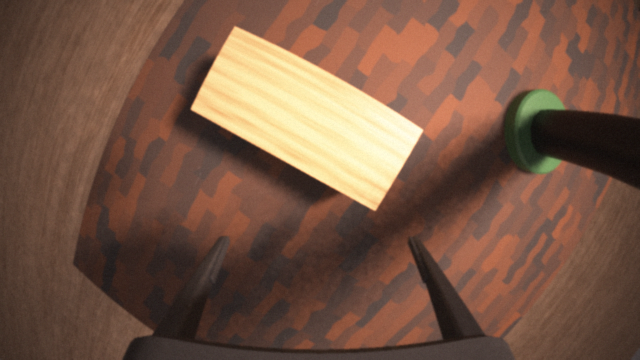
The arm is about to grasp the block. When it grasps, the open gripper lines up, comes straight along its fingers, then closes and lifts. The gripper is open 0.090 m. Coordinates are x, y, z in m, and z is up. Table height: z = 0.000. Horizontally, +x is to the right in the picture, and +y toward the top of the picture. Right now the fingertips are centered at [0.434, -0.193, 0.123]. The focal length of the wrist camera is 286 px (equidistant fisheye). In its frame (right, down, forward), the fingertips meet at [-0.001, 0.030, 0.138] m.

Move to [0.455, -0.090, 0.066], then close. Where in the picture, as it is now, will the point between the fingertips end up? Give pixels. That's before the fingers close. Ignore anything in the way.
[350, 53]

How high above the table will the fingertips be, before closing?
0.066 m

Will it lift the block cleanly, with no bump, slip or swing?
No

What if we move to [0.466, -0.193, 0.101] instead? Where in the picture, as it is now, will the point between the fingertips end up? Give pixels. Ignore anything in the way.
[374, 224]

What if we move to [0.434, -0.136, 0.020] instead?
[318, 122]

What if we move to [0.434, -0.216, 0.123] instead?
[318, 281]

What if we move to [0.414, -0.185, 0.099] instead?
[283, 210]
